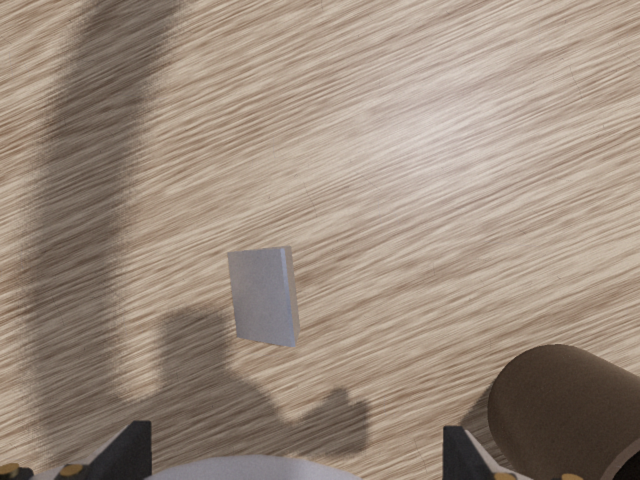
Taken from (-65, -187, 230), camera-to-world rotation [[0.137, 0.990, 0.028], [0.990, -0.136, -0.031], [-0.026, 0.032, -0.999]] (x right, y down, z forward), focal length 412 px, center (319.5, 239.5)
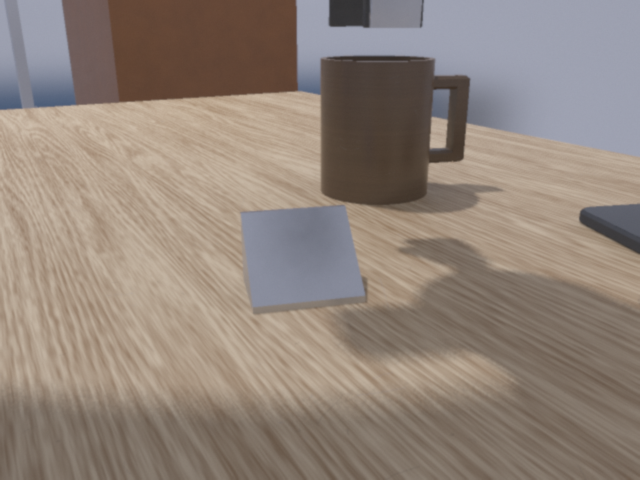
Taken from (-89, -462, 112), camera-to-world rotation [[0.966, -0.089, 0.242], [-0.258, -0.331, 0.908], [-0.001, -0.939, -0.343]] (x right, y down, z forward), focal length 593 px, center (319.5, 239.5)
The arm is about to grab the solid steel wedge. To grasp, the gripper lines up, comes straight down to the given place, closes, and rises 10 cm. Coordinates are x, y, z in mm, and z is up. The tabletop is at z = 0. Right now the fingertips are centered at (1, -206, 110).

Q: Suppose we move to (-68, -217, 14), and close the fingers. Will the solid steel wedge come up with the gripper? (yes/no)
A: no

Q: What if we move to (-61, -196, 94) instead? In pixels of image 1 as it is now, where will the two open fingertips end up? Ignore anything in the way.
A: (175, 241) and (435, 243)

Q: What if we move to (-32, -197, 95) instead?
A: (183, 330) and (443, 333)

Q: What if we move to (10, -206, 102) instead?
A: (168, 468) and (438, 473)

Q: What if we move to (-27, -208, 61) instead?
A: (190, 324) and (397, 327)

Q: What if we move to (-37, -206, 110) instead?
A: (133, 328) and (425, 332)
